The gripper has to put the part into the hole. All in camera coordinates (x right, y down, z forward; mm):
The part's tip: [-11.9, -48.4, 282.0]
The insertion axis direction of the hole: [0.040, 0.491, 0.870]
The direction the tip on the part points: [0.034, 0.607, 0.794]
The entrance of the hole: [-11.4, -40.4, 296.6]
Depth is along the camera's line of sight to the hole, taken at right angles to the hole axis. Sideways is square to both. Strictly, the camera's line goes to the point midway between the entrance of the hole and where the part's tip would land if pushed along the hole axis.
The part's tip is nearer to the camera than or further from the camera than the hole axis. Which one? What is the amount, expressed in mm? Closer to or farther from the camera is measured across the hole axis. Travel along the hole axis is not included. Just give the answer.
0.2 mm nearer
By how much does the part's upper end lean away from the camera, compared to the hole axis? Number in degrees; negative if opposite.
+8
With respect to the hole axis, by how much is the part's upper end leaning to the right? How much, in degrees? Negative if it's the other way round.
+1
